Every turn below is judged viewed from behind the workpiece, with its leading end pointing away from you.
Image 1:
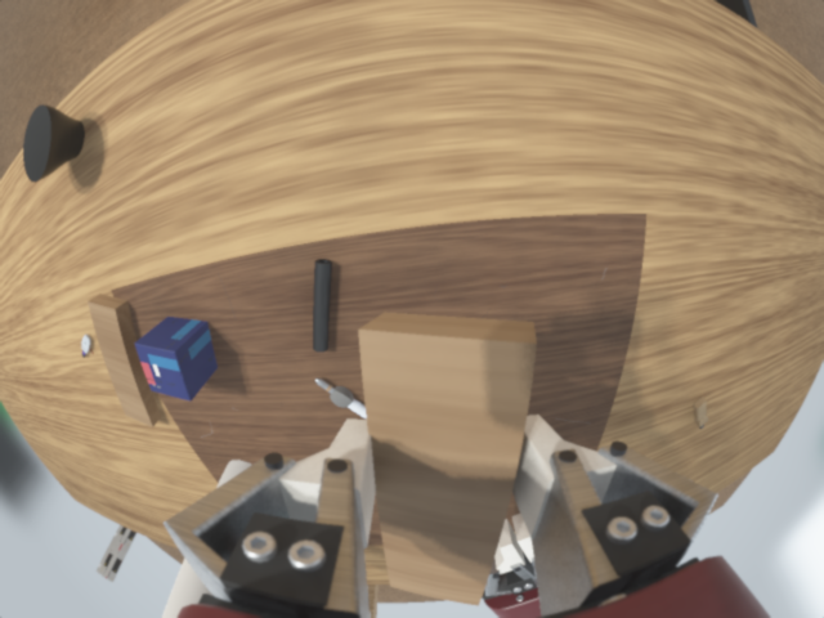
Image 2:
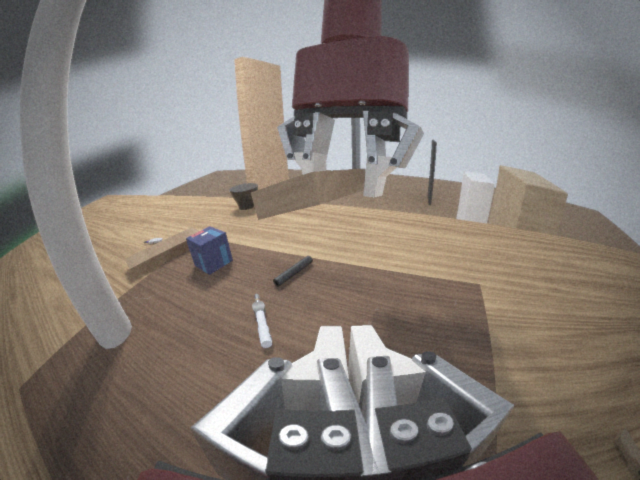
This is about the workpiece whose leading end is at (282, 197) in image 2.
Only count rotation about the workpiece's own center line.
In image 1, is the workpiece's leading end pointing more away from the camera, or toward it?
Away

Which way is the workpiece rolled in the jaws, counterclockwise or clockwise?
Clockwise
